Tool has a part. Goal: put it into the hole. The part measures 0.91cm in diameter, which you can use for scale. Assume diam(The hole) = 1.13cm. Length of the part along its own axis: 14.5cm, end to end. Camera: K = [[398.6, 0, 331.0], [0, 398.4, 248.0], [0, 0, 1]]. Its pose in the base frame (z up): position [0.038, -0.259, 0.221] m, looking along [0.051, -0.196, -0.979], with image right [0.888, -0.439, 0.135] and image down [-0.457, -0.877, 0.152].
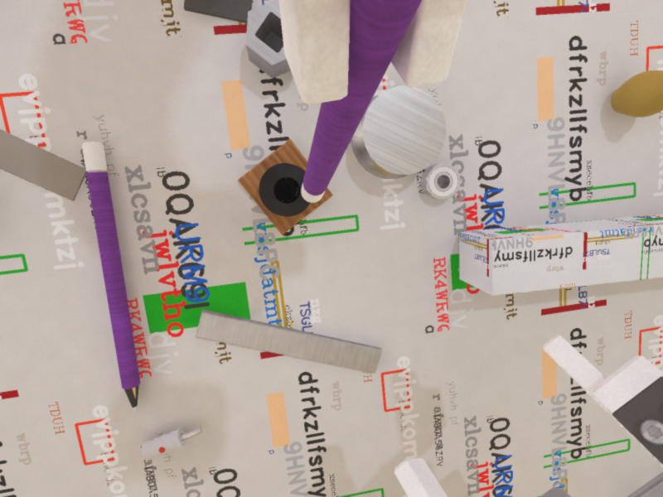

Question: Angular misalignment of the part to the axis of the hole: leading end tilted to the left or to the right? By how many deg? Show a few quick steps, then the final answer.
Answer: Leading end at [312, 192]
50 mm back along its center line: [326, 153]
If it were straight, that would be at [327, 194]
The difference has a component of 0.7 px to the left
At about 3.48 px/mm, that's 0.7 / 3.48 = 0.2 mm
Its tail end leans asin(0.2 / 50) = 0° that way
=> 0 degrees
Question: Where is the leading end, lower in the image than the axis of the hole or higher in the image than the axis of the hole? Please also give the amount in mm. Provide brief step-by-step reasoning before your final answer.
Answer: Leading end at [312, 192], hole at [287, 190]
Gap along the axis ≈ 9.9 mm
Pushed straight in, it lands at [310, 191]
Its miss has a component of 1.4 px toward the bottom of the picture
Scale that way ≈ 2.34 px/mm
Offset = 1.4 / 2.34 = 0.6 mm
=> lower, 0.6 mm
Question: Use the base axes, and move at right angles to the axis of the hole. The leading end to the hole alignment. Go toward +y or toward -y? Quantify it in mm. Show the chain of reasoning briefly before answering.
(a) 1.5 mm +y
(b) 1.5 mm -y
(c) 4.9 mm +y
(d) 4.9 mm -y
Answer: Move to the right ≈ -9.9 mm, along [0.90, -0.44, 0.00]
Move toward the bottom of the picture ≈ -0.6 mm, along [-0.44, -0.90, 0.00]
y: -9.9 × -0.44 + -0.6 × -0.9 = 4.9 mm
=> c
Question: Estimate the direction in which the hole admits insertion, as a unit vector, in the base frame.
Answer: [0.00, 0.00, -1.00]
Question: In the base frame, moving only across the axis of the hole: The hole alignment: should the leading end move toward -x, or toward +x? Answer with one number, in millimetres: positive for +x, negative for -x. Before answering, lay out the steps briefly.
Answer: Move to the right ≈ -9.9 mm, along [0.90, -0.44, 0.00]
Move toward the bottom of the picture ≈ -0.6 mm, along [-0.44, -0.90, 0.00]
x: -9.9 × 0.9 + -0.6 × -0.44 = -8.6 mm
=> -8.6
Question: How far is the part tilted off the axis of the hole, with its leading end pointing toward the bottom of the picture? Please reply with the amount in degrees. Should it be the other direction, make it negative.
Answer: 13
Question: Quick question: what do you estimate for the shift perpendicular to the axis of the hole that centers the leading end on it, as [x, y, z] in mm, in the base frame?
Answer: [-8.6, 4.9, 0.0]
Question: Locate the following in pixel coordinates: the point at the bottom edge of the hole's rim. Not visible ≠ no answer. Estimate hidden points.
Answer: [287, 203]
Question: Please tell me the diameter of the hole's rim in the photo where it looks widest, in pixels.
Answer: 27 px
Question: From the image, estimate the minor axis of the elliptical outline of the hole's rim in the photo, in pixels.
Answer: 26 px
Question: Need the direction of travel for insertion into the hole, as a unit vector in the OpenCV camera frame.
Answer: [-0.13, -0.15, 0.98]
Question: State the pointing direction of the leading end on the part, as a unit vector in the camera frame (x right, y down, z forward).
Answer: [-0.13, 0.08, 0.99]
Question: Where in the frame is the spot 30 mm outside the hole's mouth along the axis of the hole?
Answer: [289, 191]
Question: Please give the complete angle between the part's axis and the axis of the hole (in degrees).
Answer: 13 degrees
